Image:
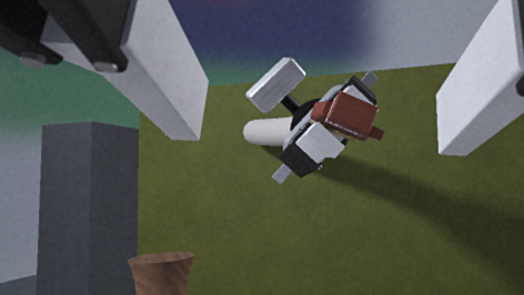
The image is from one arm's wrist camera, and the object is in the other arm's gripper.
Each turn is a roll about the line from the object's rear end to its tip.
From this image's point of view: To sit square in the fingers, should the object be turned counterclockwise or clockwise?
clockwise
